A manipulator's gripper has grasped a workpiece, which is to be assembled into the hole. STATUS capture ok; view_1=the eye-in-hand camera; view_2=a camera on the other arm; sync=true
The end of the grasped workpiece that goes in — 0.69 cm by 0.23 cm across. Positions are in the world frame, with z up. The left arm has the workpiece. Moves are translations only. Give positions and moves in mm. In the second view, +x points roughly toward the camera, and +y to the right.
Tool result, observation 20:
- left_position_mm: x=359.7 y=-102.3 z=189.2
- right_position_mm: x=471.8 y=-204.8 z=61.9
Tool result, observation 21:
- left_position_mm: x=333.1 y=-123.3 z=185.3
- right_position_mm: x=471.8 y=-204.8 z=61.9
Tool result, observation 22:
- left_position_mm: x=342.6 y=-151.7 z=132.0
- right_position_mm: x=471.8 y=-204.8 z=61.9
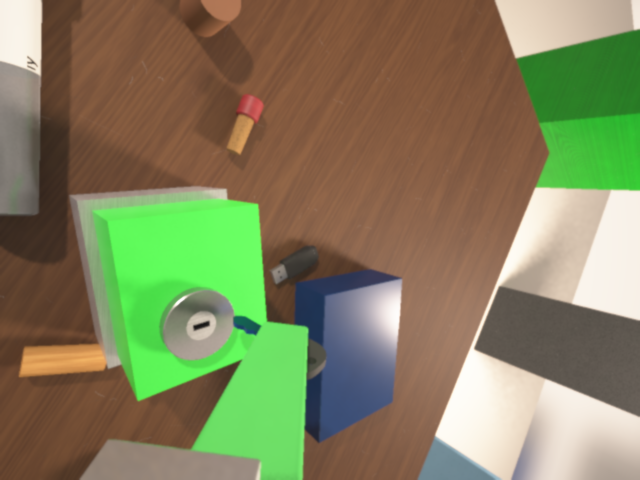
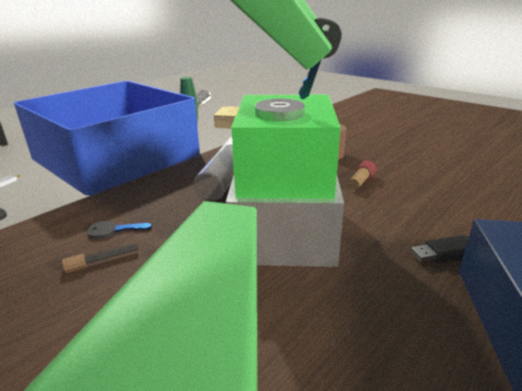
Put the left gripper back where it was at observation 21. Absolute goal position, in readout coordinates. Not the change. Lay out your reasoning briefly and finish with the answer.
Now at x=342.6 y=-151.7 z=132.0
Move by x=-9.5 y=28.4 z=53.3
x: 342.6 - 9.5 = 333.1
y: -151.7 + 28.4 = -123.3
z: 132.0 + 53.3 = 185.3
=> x=333.1 y=-123.3 z=185.3
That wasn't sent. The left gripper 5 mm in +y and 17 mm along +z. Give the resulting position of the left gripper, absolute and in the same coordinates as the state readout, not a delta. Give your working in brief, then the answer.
Now at x=342.6 y=-151.7 z=132.0
Move by x=0.0 y=5.0 z=17.0
x: 342.6 + 0.0 = 342.6
y: -151.7 + 5.0 = -146.7
z: 132.0 + 17.0 = 149.0
=> x=342.6 y=-146.7 z=149.0
